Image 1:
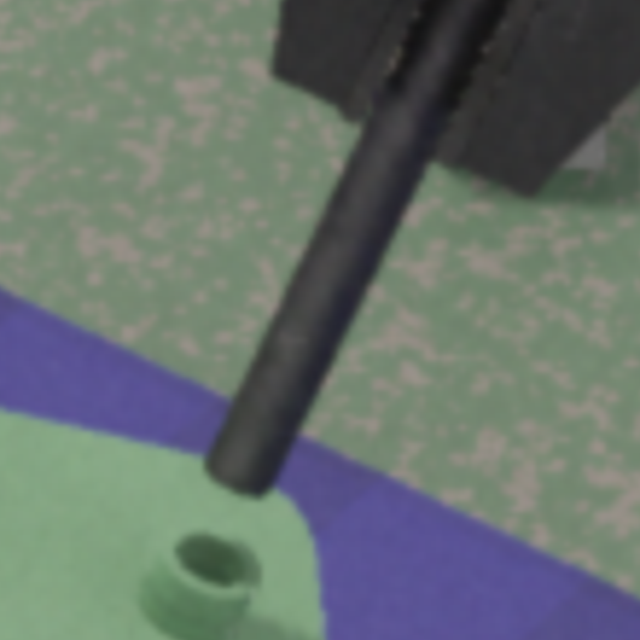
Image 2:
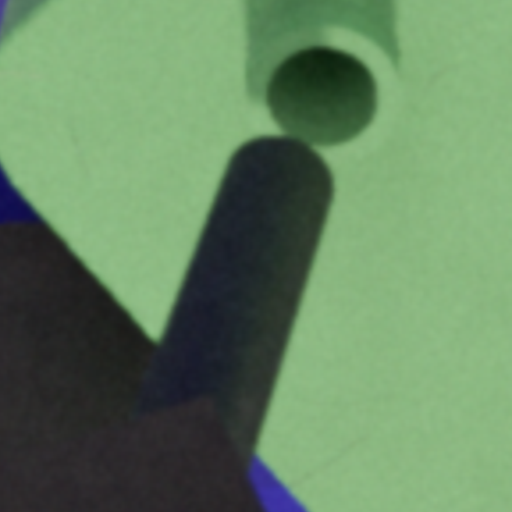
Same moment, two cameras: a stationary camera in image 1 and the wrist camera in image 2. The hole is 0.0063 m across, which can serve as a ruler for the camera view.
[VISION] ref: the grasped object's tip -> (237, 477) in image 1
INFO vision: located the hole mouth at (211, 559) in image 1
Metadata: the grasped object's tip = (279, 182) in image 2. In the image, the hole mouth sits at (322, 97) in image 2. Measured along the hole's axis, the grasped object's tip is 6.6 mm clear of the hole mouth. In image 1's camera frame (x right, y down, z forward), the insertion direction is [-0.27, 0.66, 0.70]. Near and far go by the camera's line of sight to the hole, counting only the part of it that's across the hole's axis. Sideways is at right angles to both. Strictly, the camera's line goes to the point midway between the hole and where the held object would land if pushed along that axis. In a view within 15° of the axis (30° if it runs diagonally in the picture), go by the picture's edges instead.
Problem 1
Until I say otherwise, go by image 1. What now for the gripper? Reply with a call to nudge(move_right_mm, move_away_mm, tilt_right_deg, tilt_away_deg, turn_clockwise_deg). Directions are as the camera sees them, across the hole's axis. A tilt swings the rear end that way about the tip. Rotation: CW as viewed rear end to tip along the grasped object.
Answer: nudge(1.1, -2.8, 1, -10, 0)
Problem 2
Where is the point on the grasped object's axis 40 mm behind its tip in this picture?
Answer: (437, 59)
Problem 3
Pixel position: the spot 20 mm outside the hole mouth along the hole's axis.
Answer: (300, 379)
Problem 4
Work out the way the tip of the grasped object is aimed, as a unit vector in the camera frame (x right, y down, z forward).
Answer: [-0.32, 0.77, 0.56]
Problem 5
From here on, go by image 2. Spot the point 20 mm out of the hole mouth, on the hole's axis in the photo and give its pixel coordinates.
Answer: (322, 282)
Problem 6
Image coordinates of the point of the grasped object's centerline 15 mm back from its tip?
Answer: (223, 344)
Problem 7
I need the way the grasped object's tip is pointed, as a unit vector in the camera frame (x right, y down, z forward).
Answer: [0.25, -0.41, 0.88]
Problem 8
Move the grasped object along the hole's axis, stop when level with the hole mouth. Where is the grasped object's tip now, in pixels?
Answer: (281, 126)
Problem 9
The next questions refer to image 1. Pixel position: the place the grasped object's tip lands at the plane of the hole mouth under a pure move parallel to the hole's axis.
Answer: (208, 535)
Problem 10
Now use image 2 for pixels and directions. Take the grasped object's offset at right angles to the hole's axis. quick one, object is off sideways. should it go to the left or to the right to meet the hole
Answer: to the right
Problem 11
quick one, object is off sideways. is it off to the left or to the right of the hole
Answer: to the left
